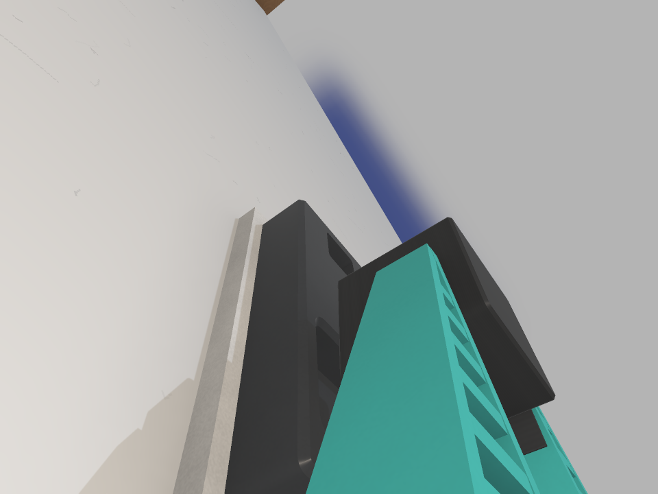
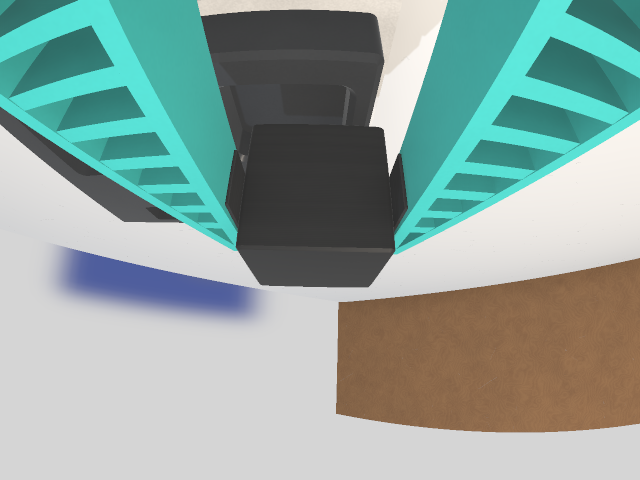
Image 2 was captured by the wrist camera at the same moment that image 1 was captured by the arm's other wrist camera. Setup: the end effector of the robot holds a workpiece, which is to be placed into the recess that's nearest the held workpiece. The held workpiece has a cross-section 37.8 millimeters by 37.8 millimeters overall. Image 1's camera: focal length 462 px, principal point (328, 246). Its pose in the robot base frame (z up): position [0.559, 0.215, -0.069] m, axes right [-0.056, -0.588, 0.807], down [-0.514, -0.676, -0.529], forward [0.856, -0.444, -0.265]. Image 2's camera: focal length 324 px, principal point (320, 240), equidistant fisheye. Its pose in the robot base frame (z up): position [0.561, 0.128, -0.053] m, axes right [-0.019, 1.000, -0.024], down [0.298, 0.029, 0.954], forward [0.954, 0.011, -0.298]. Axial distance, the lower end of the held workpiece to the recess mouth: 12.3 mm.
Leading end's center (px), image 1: (376, 363)
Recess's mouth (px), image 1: (362, 404)
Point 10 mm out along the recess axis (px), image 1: (391, 389)
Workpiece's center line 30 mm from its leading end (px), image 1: (472, 315)
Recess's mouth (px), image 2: (285, 129)
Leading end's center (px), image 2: (317, 160)
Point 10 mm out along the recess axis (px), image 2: (283, 153)
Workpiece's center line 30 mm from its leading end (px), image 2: (315, 246)
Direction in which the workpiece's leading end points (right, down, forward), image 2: [0.02, -0.93, 0.36]
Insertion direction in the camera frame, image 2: [0.02, -0.95, 0.30]
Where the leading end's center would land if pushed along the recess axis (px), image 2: (318, 130)
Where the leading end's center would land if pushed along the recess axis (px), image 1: (340, 382)
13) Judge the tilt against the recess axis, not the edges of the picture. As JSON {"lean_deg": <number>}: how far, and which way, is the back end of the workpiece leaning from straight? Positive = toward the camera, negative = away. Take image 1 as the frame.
{"lean_deg": 3.1}
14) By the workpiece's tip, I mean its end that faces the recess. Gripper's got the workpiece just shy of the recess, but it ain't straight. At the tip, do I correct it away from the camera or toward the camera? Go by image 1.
Toward
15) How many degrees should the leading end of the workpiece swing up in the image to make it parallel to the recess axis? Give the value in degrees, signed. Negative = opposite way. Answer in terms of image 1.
-2.5
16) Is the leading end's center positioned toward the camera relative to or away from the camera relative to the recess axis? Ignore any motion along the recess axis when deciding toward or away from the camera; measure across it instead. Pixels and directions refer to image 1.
Toward
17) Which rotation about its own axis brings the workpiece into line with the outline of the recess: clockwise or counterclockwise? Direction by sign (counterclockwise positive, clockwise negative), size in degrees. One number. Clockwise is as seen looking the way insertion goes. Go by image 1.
0.0
